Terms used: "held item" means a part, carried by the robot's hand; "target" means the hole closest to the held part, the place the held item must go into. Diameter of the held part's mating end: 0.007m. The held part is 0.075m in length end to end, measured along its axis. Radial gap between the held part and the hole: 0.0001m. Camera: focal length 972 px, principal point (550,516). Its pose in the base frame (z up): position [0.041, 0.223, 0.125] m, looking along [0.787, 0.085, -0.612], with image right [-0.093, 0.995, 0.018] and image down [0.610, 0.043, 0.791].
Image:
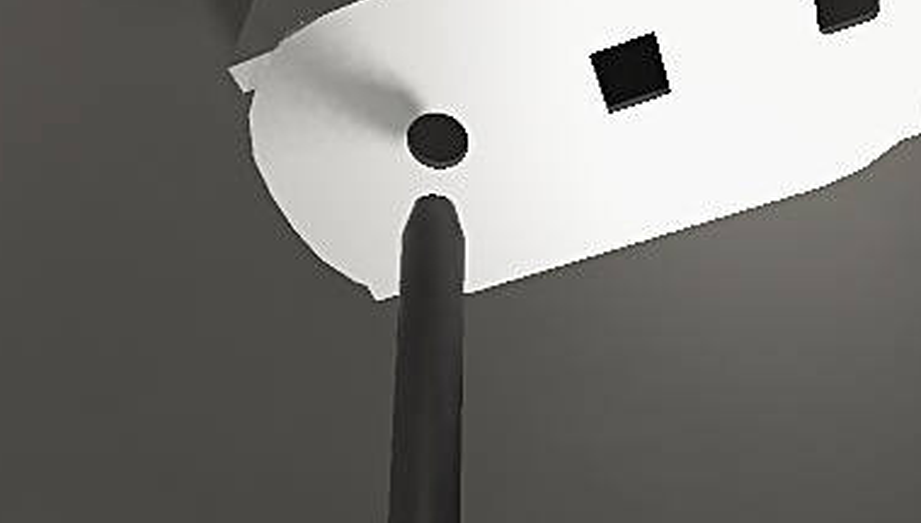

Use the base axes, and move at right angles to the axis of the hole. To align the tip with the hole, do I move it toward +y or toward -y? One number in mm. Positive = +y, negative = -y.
0
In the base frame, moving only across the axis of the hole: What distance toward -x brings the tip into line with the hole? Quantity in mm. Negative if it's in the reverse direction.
+2
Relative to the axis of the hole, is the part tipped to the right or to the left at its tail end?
right
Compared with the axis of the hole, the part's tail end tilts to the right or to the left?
right
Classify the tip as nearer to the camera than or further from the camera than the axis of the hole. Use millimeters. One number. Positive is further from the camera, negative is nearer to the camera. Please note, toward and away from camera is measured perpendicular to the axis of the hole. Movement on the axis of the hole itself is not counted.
+2
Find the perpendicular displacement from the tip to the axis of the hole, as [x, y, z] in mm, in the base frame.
[-1.7, -0.2, 0.0]
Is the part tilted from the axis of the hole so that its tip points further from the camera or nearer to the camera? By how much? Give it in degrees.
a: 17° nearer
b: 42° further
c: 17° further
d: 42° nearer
a
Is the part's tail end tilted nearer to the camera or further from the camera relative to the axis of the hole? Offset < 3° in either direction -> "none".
further
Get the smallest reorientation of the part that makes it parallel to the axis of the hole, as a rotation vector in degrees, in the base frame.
[1, -18, 0]
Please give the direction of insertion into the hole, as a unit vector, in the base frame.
[0.00, 0.00, -1.00]
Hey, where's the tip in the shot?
(434,207)
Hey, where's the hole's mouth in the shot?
(437,141)
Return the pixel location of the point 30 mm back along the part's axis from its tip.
(426,455)
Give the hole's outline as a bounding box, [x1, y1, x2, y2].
[406, 112, 469, 169]
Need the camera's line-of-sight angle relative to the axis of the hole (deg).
31°
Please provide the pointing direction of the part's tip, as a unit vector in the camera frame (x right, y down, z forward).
[-0.01, -0.94, 0.34]
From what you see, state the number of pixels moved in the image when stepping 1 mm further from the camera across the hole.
7.8
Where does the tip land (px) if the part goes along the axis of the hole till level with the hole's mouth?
(439,155)
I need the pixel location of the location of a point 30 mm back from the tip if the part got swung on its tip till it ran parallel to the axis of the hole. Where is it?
(416,401)
